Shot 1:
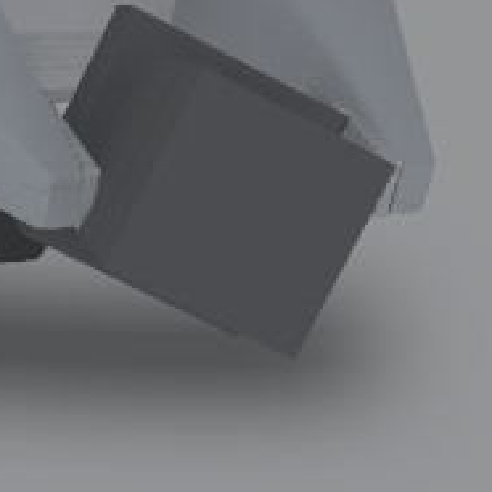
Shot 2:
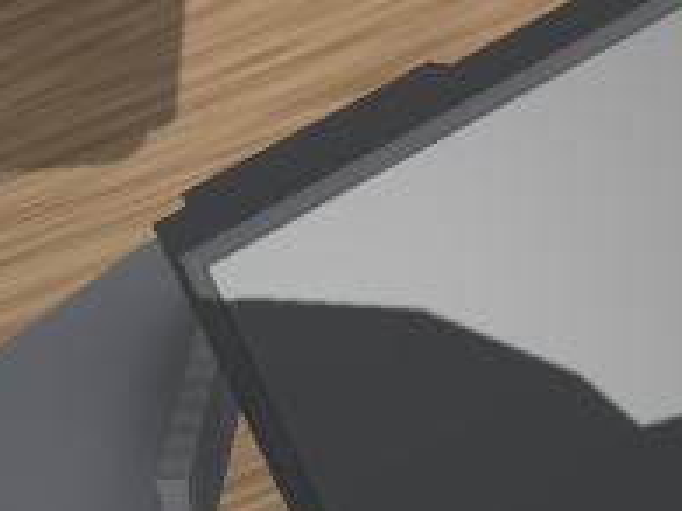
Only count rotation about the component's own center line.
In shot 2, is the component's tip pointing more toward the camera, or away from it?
Away

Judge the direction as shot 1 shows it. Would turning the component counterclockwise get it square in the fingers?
Yes

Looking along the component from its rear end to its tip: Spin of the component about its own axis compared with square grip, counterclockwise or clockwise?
Counterclockwise

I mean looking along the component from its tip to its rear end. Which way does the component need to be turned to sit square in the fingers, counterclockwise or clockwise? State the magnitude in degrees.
Counterclockwise, 26°

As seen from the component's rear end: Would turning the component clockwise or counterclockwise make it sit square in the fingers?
Clockwise
